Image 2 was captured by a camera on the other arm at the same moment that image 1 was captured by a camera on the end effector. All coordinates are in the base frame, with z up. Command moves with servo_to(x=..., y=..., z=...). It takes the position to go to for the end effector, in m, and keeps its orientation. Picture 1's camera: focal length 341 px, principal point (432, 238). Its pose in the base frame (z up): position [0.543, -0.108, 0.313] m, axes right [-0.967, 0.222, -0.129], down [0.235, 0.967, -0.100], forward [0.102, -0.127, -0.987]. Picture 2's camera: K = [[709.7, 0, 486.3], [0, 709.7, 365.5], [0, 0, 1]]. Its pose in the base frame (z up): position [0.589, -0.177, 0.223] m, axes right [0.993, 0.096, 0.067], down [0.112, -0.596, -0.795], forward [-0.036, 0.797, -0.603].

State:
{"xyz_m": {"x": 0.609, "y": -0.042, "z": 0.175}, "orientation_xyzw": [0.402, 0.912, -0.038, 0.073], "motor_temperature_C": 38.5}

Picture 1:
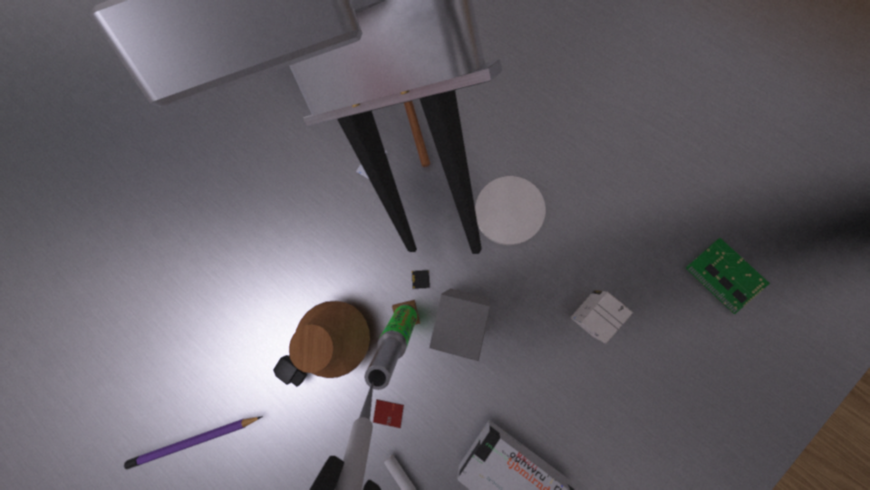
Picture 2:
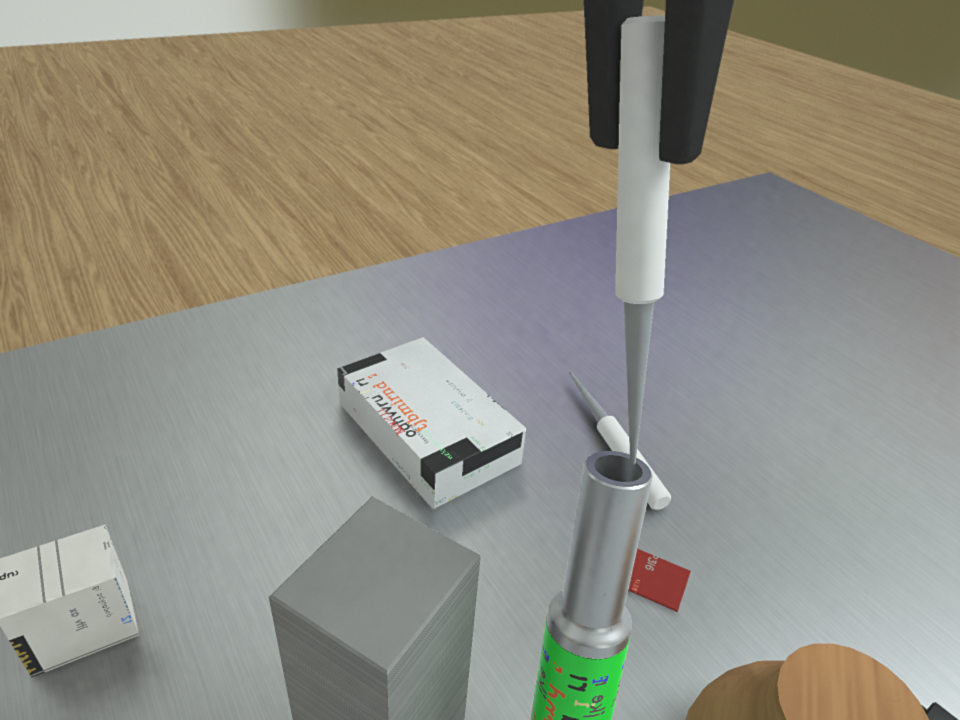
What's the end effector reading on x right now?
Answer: 0.609 m

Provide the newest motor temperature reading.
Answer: 38.5 C

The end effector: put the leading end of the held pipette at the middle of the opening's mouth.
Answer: servo_to(x=0.606, y=-0.044, z=0.175)
